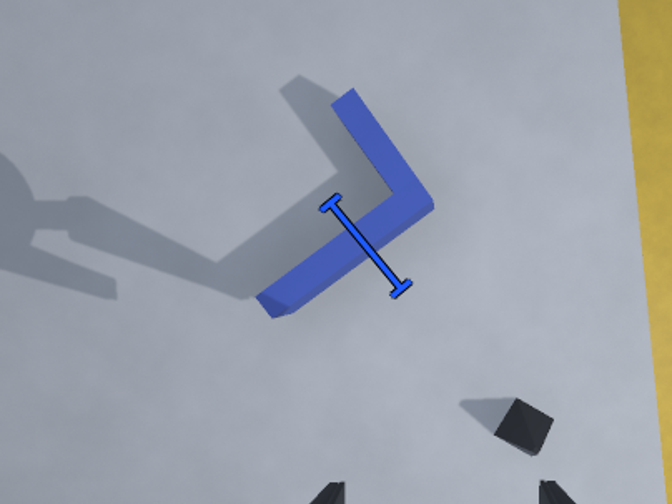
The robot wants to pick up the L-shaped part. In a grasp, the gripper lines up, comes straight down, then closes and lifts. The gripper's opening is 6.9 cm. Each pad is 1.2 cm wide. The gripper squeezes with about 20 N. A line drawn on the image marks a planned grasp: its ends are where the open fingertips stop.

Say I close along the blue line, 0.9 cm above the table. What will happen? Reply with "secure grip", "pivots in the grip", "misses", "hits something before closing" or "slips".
secure grip
